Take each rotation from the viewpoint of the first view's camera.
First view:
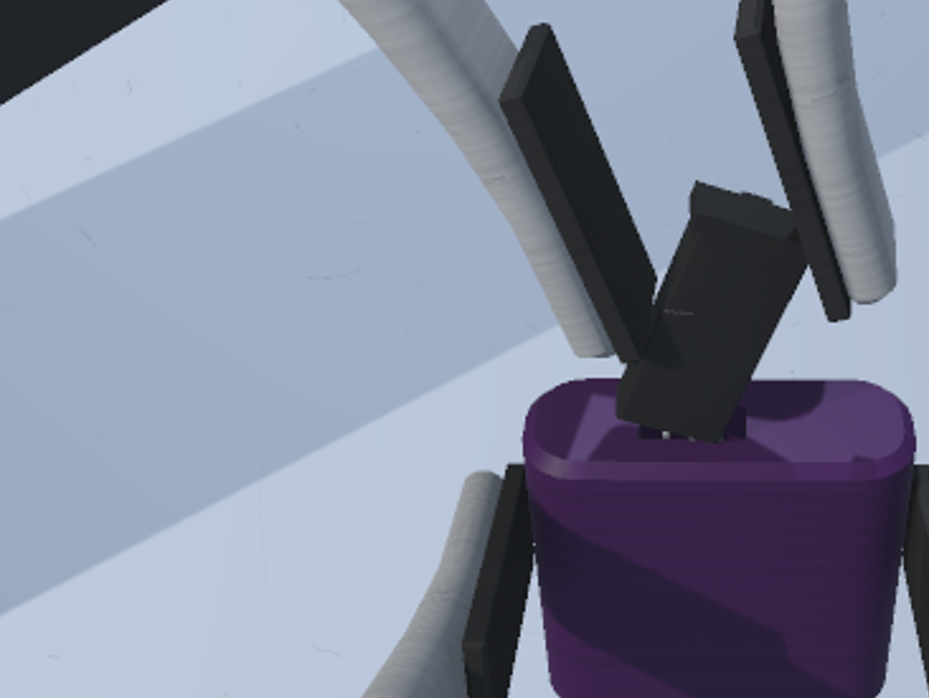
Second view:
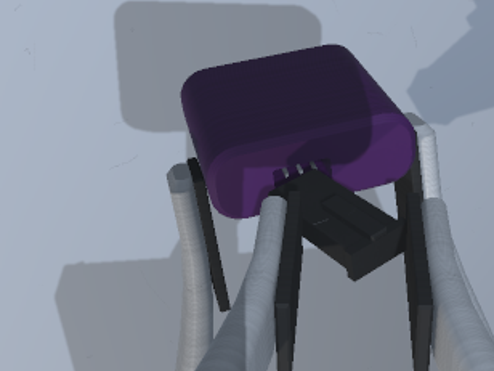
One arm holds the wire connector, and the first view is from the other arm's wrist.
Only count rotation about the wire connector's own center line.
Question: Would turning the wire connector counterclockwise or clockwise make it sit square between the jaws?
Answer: Clockwise
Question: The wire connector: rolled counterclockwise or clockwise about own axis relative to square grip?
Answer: Counterclockwise
